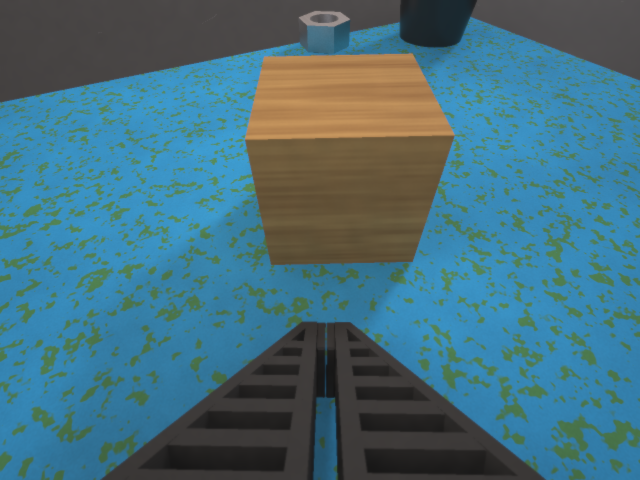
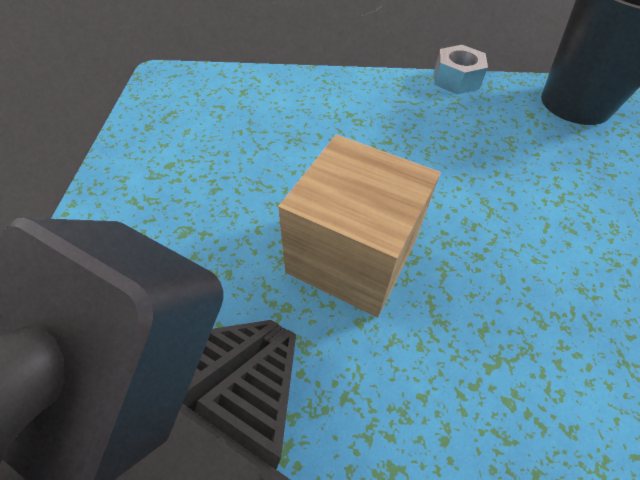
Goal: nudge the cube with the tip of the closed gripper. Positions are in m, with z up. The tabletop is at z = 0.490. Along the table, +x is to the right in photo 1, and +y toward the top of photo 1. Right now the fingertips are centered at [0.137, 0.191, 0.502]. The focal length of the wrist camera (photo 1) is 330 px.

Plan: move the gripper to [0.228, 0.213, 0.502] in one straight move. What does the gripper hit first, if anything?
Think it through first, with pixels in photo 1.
Path of the gripper's tip: [326, 344] to [586, 282]
Height above the table: 0.012 m to 0.012 m
Nothing is in the way.
Answer: Nothing
